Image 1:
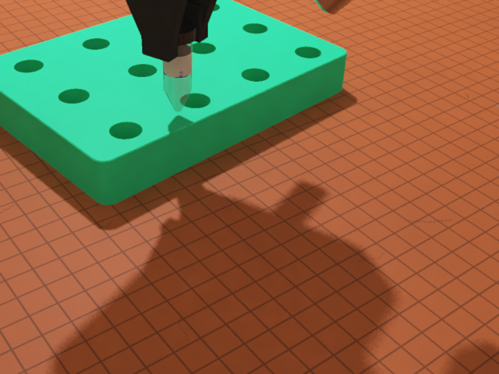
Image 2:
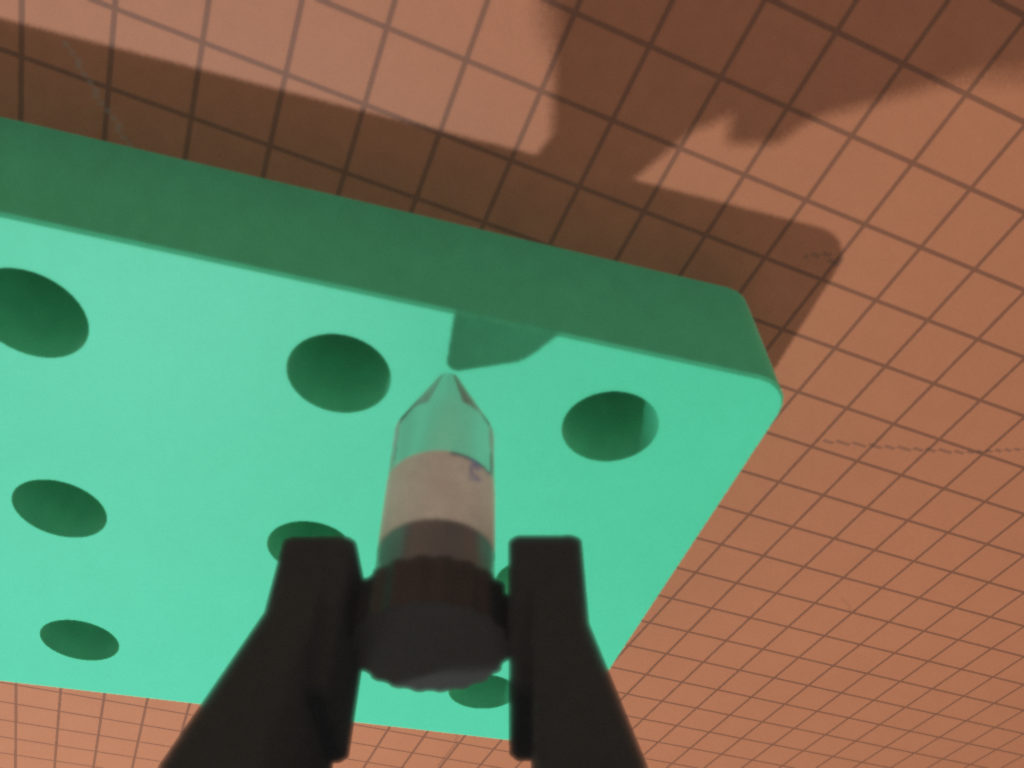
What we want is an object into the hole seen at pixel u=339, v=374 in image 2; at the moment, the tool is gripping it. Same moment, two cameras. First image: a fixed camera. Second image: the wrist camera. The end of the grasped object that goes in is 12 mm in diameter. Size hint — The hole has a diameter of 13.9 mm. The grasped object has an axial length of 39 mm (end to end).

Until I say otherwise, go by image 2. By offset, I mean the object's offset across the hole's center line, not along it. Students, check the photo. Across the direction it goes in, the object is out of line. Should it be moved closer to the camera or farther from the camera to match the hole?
Farther
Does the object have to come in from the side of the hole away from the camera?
No
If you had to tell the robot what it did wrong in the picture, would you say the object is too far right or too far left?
I'd say it's too far right.
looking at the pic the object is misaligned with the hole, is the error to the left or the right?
to the right
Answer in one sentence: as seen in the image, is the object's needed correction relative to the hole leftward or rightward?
Its needed correction is leftward.
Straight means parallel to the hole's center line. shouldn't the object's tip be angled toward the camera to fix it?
yes
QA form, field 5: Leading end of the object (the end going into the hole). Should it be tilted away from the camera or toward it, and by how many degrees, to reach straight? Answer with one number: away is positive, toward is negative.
-1.6°
